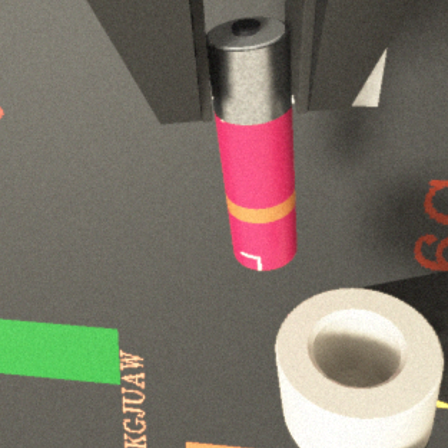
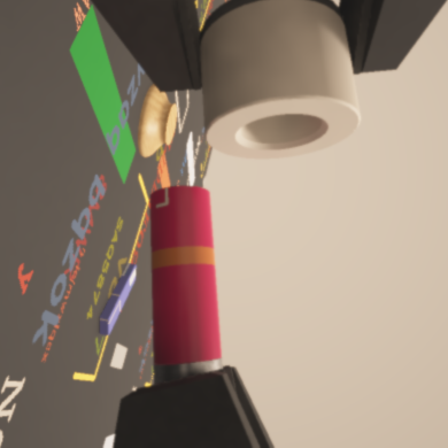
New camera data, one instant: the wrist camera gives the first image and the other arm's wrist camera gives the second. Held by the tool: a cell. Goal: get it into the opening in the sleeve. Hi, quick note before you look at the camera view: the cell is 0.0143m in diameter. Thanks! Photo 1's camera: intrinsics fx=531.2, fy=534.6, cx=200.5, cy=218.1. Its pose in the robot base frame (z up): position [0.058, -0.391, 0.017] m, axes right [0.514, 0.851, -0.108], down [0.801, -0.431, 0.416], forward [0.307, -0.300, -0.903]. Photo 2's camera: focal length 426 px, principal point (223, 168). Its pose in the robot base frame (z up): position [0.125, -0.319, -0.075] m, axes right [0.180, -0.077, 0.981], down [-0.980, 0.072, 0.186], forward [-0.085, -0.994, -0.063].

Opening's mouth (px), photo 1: (356, 346)
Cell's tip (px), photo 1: (265, 248)
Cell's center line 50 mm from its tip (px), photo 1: (246, 31)
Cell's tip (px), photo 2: (180, 193)
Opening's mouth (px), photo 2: (281, 133)
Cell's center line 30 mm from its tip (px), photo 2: (186, 328)
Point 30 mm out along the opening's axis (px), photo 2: (298, 283)
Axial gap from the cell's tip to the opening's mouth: 7.0 mm
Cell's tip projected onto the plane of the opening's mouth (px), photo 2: (179, 165)
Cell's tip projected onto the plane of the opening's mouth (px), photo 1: (268, 270)

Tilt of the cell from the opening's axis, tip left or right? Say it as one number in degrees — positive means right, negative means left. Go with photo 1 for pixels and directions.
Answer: -1.8

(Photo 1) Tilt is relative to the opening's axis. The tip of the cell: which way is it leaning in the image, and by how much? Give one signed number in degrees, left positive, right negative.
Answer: 1.8°

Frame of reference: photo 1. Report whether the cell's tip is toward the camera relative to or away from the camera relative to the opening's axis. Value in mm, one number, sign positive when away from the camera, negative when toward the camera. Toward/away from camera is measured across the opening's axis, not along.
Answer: 22.1

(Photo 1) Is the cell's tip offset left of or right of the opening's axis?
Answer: Left

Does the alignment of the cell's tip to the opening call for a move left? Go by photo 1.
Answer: No

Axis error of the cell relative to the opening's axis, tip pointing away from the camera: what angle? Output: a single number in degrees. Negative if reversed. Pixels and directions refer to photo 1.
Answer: 0.9

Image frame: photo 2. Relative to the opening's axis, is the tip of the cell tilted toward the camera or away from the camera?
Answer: Away
